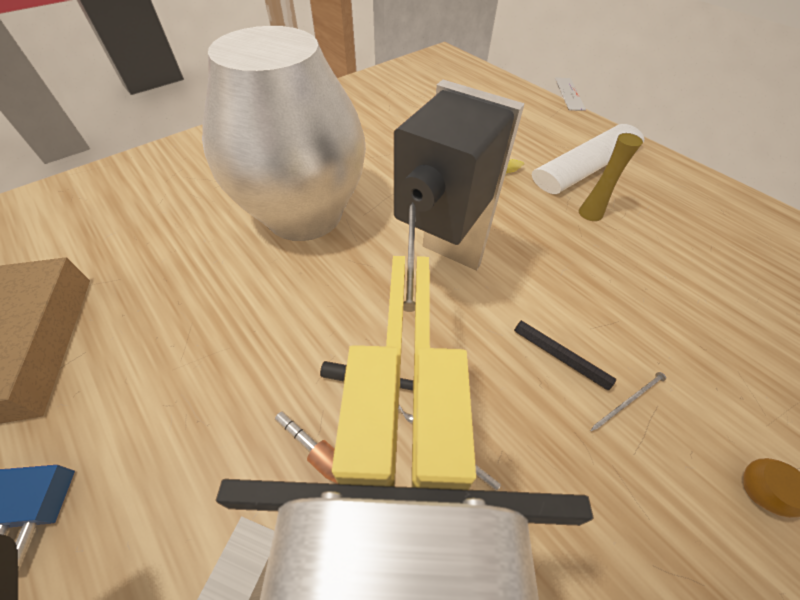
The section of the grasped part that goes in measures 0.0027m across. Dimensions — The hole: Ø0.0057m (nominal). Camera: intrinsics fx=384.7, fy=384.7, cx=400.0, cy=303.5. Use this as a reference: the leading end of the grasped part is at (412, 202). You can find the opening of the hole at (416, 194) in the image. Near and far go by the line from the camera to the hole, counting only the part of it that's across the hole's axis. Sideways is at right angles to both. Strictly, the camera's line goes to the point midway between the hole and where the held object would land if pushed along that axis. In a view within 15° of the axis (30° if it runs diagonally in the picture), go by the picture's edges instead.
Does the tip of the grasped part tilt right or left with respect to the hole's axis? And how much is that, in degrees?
left, 24°
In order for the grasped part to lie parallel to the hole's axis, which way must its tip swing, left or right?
right
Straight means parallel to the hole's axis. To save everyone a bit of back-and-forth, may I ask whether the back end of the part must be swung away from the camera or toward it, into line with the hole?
Away
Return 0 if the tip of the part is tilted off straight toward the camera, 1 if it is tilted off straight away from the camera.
1
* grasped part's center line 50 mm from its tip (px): (410, 281)
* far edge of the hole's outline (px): (414, 197)
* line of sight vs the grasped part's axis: 37°
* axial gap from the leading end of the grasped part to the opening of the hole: 5.8 mm
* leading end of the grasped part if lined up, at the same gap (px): (410, 201)
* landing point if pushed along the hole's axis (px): (418, 195)
